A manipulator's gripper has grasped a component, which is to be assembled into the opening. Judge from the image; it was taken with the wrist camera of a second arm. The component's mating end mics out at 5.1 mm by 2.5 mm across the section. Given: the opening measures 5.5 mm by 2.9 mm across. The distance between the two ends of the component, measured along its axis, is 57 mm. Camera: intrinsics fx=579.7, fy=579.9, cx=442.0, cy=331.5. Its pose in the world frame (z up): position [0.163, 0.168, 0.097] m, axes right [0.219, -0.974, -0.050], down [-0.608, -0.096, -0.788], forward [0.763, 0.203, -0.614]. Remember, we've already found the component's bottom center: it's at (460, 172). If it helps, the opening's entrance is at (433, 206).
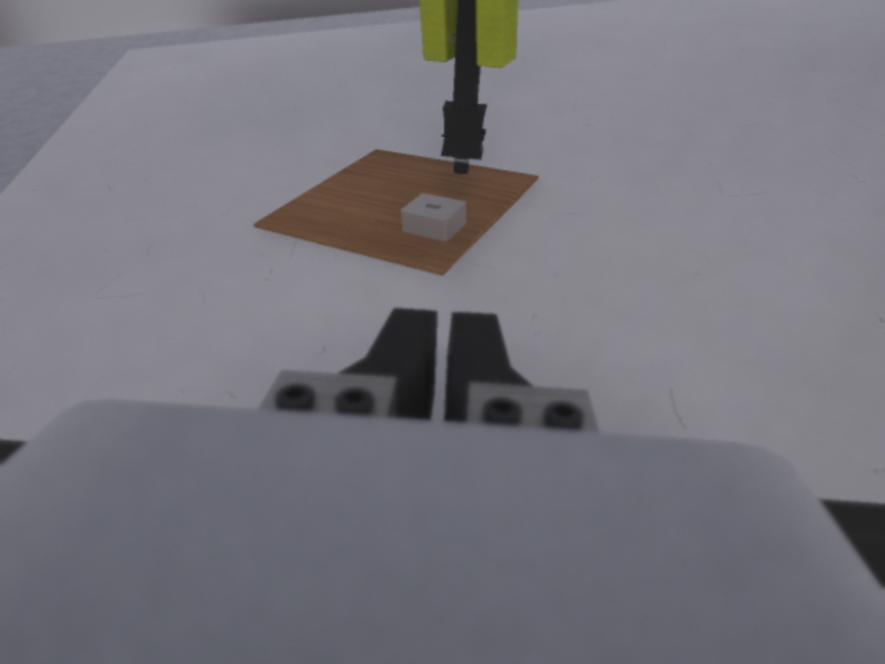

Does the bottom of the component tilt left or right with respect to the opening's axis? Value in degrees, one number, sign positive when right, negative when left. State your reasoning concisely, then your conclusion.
Bottom at (460, 172)
30 mm back along its center line: (466, 81)
If it were straight, that would be at (457, 80)
The difference has a component of 8.7 px right
At about 3.23 px/mm, that's 8.7 / 3.23 = 2.7 mm
Its top leans asin(2.7 / 30) = 5° that way, so its bottom points left
Final answer: -5
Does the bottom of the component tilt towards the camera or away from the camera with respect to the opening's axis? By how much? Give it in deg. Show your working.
If it were straight, the component would be seen about 67° from end-on
It's seen about 65° from end-on
Its top leans 67 - 65 = 2° towards the camera, so its bottom points away from the camera
Final answer: 2° away
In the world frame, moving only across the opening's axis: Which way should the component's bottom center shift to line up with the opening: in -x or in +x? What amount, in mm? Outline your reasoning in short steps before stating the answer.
Move right ≈ -9.9 mm, along [0.23, -0.97, 0.00]
Move away from the camera ≈ -8.8 mm, along [0.97, 0.23, 0.00]
x: -9.9 × 0.23 + -8.8 × 0.97 = -10.8 mm
Final answer: 10.8 mm -x
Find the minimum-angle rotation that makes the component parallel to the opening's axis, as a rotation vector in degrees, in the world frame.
[-6, 2, 0]
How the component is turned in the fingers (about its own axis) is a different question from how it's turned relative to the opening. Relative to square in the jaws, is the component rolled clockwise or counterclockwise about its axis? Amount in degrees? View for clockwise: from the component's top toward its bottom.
Unclear from this view: somewhere between 1° counterclockwise and 45° counterclockwise. A closer look or another angle would help.
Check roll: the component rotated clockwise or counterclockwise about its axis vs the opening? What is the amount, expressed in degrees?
Hard to tell from this view: probably between 8° clockwise and 35° counterclockwise. I'd look again from closer, or from another side.
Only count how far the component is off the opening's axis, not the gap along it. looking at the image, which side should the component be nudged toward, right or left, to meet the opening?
left
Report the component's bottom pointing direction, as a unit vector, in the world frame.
[0.03, 0.10, -0.99]
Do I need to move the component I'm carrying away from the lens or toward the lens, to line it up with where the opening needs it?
I need to move it toward the lens.
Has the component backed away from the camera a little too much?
Yes
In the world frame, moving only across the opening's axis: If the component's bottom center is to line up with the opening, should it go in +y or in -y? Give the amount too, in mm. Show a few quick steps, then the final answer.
Move right ≈ -9.9 mm, along [0.23, -0.97, 0.00]
Move away from the camera ≈ -8.8 mm, along [0.97, 0.23, 0.00]
y: -9.9 × -0.97 + -8.8 × 0.23 = 7.6 mm
Final answer: 7.6 mm +y
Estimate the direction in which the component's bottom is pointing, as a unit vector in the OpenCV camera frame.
[-0.04, 0.76, 0.65]
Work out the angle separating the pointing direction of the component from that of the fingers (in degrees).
5
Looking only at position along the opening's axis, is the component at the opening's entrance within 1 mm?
No
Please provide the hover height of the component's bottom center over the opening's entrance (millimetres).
7.7
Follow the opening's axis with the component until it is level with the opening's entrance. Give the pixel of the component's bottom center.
(461, 193)
